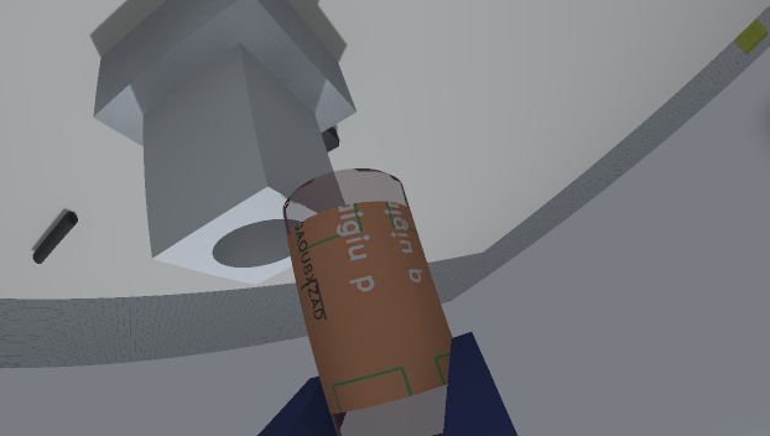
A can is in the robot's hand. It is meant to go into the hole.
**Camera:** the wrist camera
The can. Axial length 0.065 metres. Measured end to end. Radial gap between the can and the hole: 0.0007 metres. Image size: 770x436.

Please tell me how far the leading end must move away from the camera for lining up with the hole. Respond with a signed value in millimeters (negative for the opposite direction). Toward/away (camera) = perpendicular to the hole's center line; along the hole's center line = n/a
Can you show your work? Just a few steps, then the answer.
Leading end at x=342, y=195, hole at x=263, y=245
Gap along the axis ≈ 5.6 mm
Pushed straight in, it lands at x=335, y=177
Its miss has a component of 44.5 px closer to the camera
Scale that way ≈ 1.56 px/mm
Offset = 44.5 / 1.56 = 28.5 mm
So: 28.5
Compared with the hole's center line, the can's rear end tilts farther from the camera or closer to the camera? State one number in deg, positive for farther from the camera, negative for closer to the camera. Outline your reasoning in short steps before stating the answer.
If it were straight, the can would be seen about 63° from end-on
It's seen about 65° from end-on
Its rear end leans 65 - 63 = 2° farther from the camera, so its leading end points closer to the camera
So: 2
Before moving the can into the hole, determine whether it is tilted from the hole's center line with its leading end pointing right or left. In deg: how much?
Right, 6°
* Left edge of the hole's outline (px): x=214, y=259
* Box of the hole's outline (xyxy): [212, 219, 312, 267]
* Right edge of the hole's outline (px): x=312, y=231
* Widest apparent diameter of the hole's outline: 102 px
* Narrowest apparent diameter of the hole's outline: 43 px
